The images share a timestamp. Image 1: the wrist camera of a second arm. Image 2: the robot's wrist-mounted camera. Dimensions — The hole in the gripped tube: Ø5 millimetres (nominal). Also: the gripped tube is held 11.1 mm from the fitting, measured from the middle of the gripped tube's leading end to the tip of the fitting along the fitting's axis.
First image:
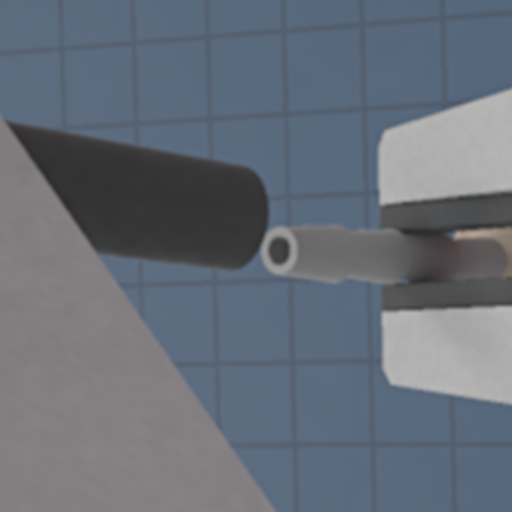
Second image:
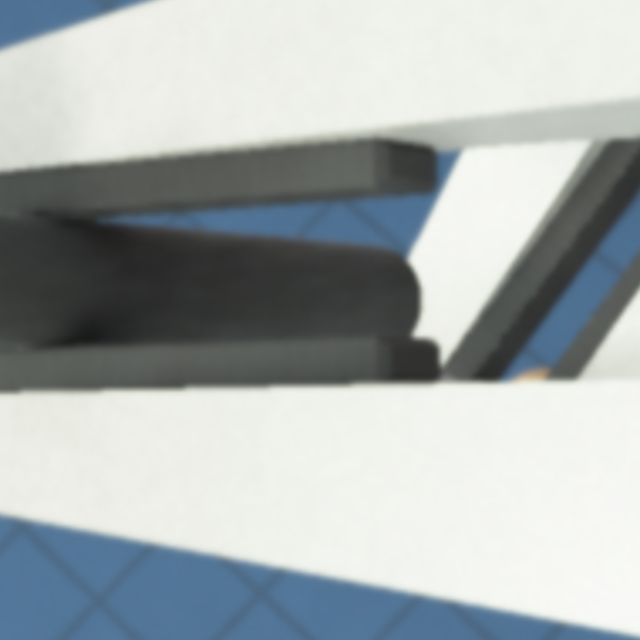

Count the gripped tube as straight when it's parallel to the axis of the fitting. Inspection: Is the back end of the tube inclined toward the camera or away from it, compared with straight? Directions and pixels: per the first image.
The back end is inclined 9.2° away from the camera.

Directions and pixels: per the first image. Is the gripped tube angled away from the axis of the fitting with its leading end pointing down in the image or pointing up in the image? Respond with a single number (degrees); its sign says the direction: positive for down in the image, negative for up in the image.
3.7

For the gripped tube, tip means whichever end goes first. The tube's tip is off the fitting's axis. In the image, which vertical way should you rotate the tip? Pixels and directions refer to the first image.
Up

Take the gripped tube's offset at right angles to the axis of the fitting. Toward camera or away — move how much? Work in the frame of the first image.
5.7 mm away from the camera.
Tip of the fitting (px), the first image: [279, 250]
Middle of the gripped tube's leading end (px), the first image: [237, 218]
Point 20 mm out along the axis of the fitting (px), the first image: [78, 239]
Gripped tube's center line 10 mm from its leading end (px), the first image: [113, 199]
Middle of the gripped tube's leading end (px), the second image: [376, 301]
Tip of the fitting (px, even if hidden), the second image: [403, 400]
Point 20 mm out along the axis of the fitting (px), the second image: [280, 377]
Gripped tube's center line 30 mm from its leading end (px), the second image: [85, 285]
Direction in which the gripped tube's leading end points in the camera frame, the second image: [0.65, 0.01, 0.76]
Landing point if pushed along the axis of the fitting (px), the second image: [440, 318]
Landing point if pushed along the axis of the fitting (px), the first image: [340, 226]
